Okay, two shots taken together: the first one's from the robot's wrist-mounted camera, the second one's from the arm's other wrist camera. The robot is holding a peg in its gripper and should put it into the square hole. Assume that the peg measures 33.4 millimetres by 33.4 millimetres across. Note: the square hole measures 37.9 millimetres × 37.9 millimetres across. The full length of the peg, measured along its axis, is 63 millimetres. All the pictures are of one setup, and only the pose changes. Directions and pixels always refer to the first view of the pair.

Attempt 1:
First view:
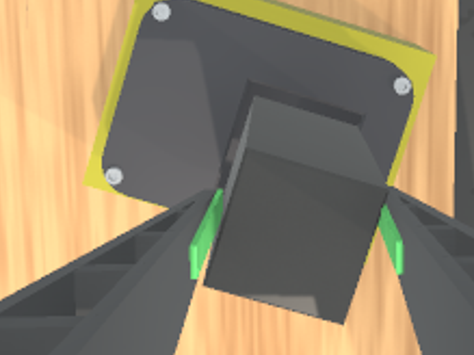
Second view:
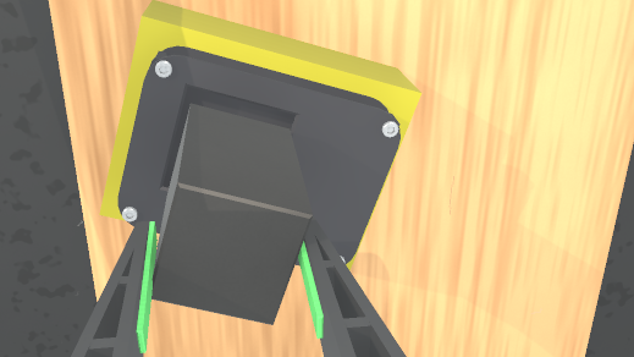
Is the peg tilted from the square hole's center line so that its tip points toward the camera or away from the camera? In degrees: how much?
0°
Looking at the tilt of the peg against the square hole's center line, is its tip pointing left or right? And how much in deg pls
0°
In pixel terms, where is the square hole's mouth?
x=289, y=153

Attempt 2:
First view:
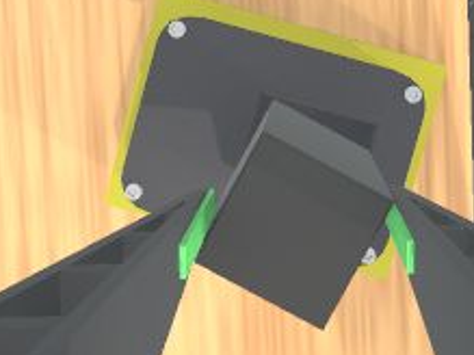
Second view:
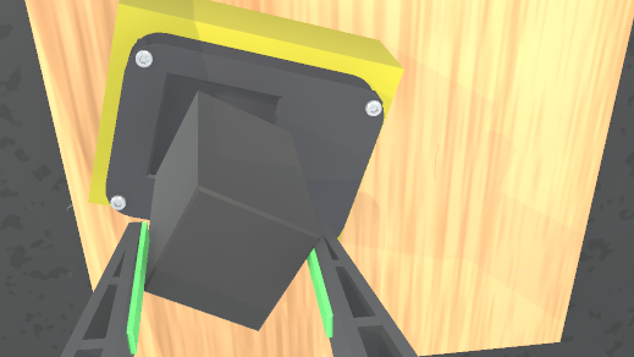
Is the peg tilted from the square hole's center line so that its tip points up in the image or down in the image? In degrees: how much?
0°
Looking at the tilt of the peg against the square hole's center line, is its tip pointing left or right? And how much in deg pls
0°
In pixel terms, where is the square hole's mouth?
x=304, y=165

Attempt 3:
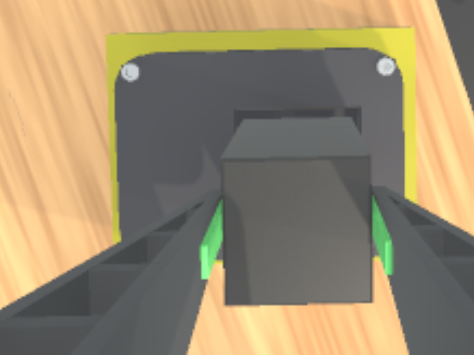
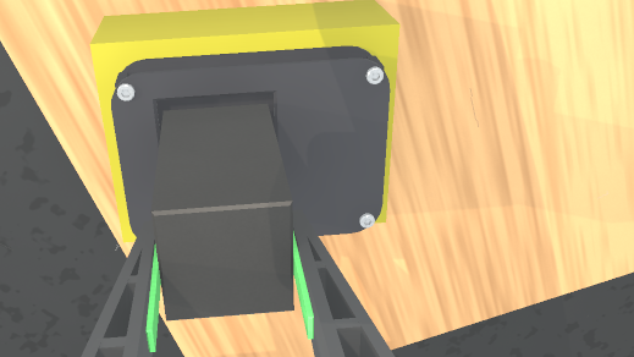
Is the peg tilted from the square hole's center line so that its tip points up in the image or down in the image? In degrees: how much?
0°
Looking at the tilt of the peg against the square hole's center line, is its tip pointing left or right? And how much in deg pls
0°
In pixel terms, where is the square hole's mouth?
x=298, y=169

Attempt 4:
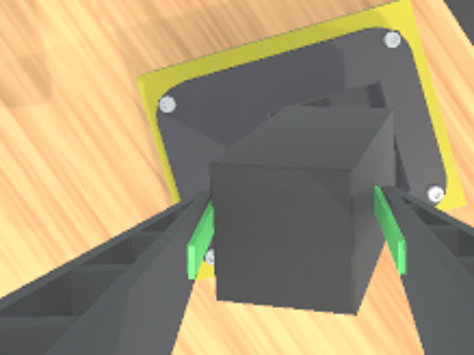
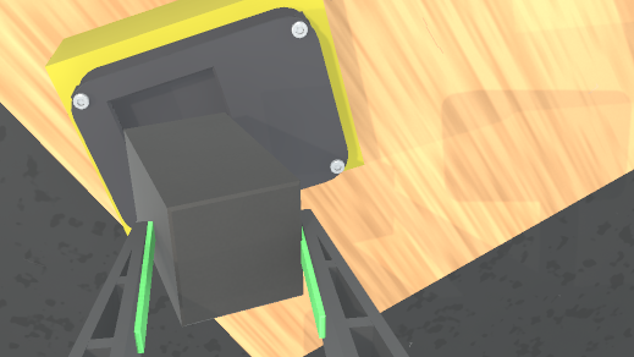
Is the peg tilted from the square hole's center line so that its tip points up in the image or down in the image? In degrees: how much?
5° up
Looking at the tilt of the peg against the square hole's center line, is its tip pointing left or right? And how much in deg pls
16° right
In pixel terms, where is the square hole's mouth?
x=338, y=151
